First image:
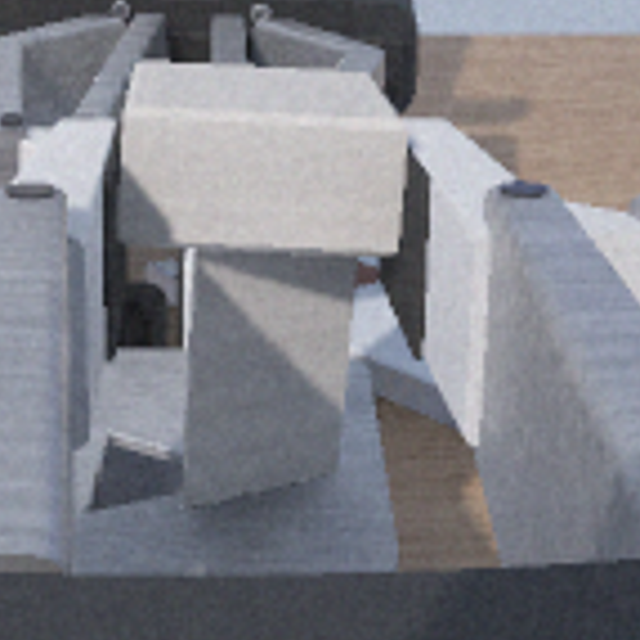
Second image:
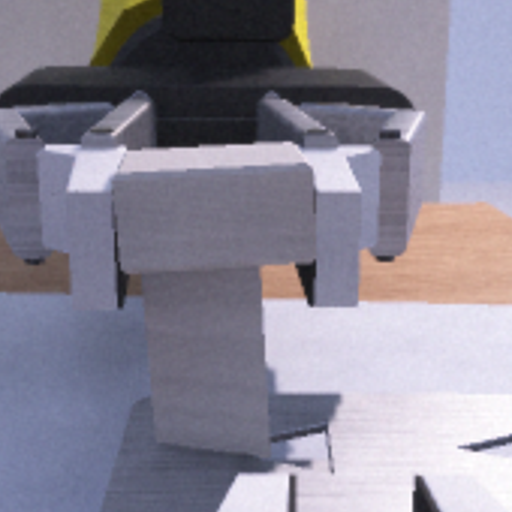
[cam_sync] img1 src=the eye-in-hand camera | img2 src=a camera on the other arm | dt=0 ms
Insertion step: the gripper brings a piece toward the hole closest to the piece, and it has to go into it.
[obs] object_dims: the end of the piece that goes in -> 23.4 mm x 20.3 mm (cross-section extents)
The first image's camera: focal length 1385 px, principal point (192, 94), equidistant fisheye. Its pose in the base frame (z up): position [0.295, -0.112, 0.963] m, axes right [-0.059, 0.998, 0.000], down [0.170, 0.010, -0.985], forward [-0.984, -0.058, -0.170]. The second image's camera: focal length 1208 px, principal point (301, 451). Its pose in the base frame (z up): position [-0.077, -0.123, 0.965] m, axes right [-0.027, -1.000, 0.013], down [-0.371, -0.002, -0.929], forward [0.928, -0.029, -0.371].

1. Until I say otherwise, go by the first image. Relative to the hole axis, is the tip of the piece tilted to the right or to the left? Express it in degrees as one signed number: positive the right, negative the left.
-3

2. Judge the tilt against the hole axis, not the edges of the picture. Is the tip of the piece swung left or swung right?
It's swung left.

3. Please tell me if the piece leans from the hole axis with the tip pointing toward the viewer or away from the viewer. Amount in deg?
away, 1 degree

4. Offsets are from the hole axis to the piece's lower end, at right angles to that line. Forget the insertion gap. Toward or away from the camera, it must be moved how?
Away from the camera
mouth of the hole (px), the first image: (152, 470)
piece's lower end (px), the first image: (234, 472)
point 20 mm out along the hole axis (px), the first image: (151, 328)
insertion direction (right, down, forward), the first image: [0.00, 0.99, 0.17]
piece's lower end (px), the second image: (230, 439)
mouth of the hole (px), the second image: (289, 447)
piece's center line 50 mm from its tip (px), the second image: (211, 161)
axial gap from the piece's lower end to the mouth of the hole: 1 mm
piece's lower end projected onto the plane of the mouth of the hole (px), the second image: (230, 443)
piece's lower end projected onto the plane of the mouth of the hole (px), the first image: (234, 477)
